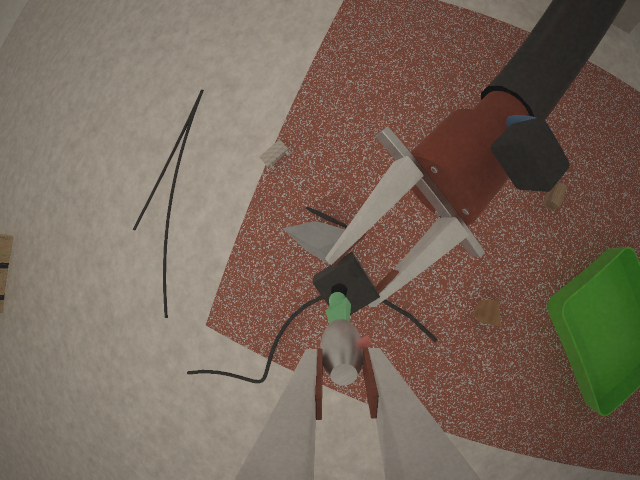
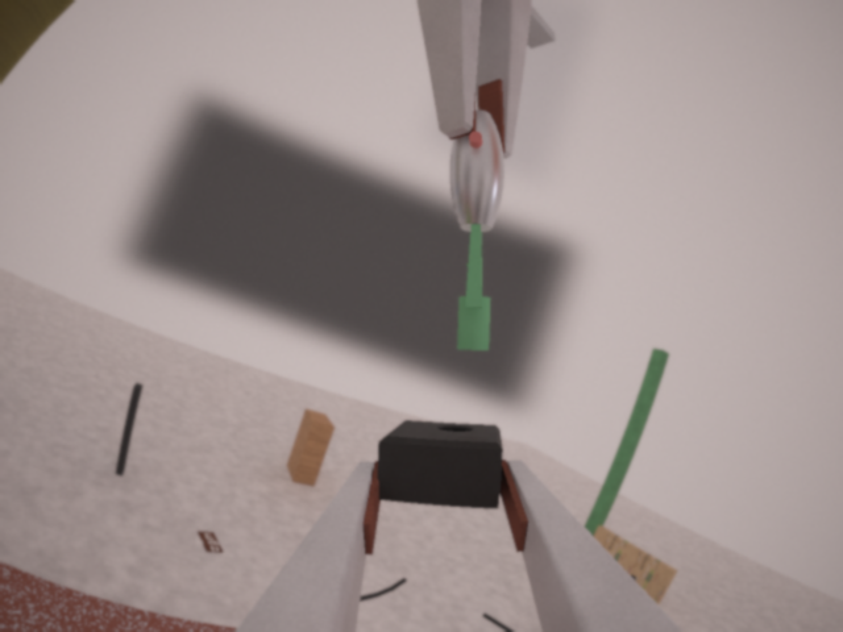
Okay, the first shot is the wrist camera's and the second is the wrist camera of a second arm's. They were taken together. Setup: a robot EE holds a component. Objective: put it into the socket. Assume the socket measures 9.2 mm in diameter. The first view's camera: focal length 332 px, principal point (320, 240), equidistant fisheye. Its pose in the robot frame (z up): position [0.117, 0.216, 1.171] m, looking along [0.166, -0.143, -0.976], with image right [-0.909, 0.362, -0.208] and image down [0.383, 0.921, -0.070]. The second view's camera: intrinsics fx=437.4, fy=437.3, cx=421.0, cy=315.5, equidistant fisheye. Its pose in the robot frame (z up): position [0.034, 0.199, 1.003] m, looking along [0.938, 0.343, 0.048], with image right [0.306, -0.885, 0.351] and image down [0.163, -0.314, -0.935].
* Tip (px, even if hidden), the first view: (337, 299)
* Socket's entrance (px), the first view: (339, 291)
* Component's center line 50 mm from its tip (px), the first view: (341, 346)
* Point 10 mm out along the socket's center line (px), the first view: (339, 297)
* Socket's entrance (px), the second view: (455, 428)
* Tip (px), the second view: (472, 349)
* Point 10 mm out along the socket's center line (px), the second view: (457, 391)
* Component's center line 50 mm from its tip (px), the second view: (476, 172)
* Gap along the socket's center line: 21.4 mm
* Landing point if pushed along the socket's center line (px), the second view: (469, 429)
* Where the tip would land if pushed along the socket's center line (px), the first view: (336, 286)
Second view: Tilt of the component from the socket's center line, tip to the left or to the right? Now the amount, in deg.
0 deg
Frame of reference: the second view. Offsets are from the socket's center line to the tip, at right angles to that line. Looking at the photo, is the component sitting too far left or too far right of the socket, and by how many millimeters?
Too far right, 3.7 mm
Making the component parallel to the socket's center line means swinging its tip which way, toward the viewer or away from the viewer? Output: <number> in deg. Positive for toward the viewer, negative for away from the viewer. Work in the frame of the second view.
0
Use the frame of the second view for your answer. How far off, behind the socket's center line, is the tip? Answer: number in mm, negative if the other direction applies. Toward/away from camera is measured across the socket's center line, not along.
-0.5
